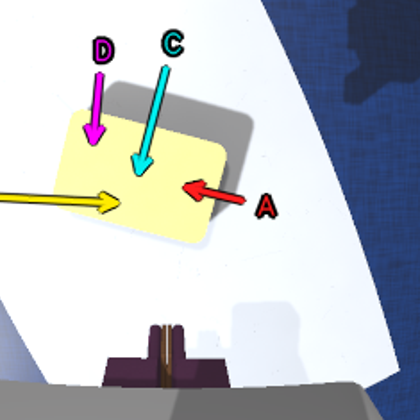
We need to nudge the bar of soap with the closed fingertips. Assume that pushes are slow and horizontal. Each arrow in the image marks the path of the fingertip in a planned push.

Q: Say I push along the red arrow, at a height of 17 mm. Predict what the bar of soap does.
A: It slides along with almost no turn.
